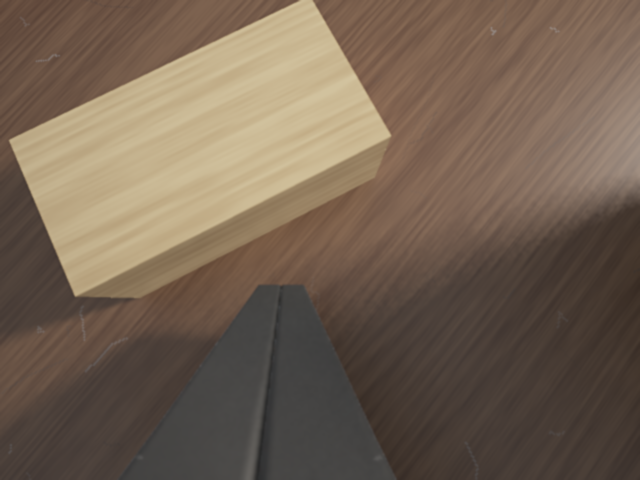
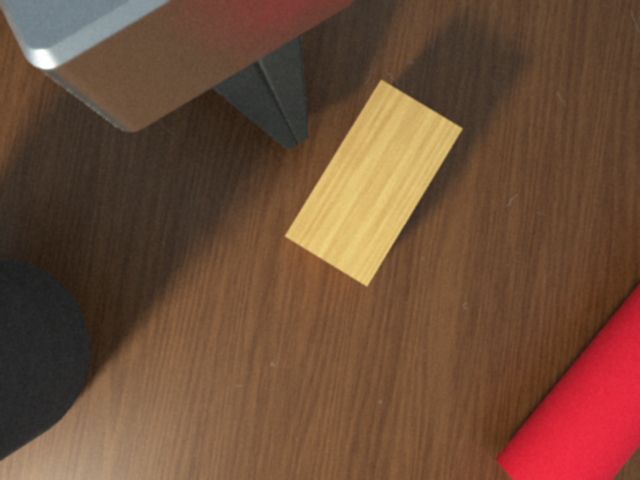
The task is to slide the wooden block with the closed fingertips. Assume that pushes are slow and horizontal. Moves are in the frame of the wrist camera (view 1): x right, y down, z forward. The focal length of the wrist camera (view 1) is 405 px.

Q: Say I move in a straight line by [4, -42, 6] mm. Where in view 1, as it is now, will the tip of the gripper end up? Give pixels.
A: [299, 133]

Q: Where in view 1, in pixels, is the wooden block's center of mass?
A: [216, 161]

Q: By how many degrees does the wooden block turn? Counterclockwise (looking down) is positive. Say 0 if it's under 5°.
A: 28

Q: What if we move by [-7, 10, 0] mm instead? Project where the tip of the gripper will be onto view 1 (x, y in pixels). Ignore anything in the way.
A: [253, 341]

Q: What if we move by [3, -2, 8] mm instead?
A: [299, 287]
